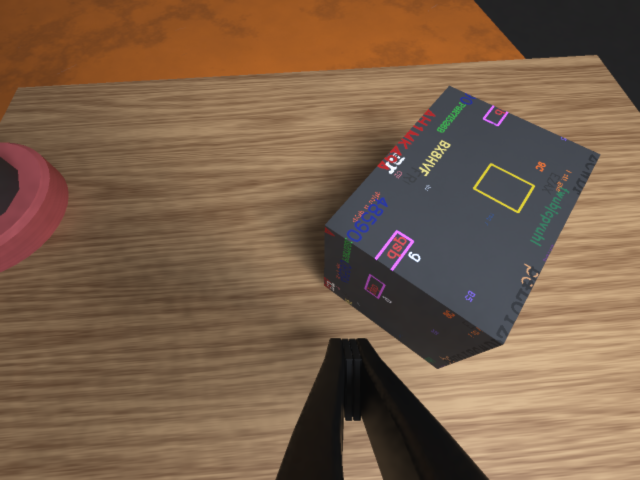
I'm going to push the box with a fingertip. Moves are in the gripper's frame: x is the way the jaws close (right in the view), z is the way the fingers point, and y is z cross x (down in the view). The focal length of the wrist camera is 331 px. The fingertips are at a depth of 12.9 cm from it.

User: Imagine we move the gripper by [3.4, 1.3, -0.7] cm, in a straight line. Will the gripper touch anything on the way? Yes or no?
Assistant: No
